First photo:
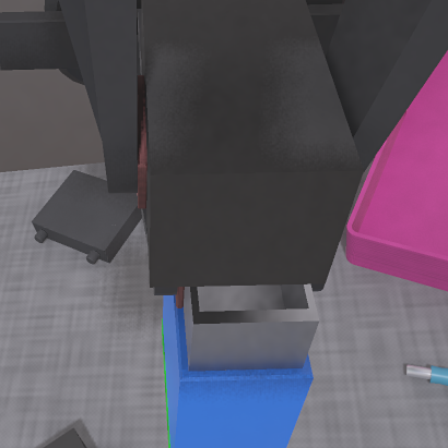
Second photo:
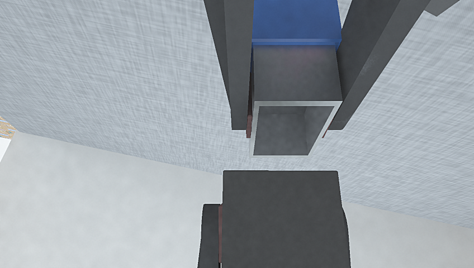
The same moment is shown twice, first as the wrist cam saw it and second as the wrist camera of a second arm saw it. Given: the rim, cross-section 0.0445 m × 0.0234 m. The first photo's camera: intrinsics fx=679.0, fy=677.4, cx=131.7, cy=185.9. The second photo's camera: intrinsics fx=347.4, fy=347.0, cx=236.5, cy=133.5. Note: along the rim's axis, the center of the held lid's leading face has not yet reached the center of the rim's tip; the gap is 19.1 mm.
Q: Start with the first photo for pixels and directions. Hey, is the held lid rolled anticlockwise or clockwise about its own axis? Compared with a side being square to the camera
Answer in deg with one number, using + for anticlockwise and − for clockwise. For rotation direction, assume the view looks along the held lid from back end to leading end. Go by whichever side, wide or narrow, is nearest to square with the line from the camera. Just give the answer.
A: 11
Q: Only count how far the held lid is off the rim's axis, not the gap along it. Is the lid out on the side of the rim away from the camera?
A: No
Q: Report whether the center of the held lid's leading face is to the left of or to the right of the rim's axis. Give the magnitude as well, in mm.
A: 5 mm left
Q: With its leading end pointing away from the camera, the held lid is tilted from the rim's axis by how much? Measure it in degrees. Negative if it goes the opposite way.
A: 0
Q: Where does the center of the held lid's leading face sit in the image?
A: (221, 175)
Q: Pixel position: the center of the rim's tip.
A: (240, 229)
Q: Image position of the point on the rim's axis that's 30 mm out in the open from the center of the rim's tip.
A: (258, 121)
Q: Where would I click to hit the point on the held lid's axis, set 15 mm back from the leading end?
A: (228, 114)
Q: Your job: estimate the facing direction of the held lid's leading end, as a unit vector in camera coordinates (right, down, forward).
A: [0.01, 0.68, 0.74]
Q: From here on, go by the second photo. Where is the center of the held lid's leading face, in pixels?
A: (270, 194)
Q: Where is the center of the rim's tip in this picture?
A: (287, 134)
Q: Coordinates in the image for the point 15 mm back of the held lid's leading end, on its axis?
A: (272, 245)
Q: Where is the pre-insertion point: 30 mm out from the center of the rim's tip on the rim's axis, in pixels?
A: (293, 229)
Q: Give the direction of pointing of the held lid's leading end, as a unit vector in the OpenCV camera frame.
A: [0.00, -0.92, 0.40]
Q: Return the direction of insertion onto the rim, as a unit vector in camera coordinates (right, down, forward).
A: [0.00, -0.92, 0.40]
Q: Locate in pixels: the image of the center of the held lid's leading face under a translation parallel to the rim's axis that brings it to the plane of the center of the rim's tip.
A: (268, 137)
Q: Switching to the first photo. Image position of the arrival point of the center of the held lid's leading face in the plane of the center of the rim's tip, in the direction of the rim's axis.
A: (213, 239)
